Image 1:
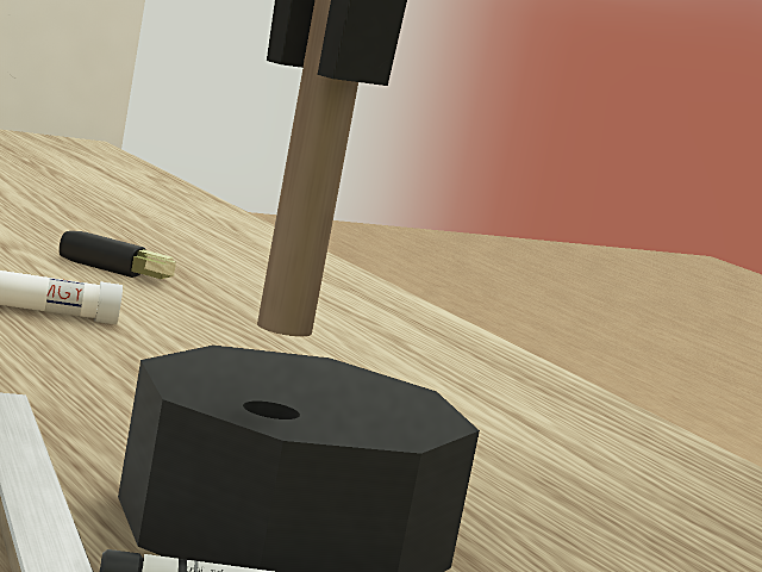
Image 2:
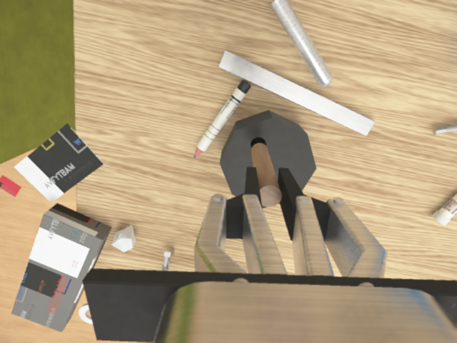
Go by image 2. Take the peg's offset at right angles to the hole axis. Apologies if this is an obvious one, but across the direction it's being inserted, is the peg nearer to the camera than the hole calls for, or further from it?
nearer

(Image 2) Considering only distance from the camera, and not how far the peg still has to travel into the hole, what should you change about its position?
Move it farther from the camera

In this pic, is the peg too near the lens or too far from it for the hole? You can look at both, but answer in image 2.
Too near
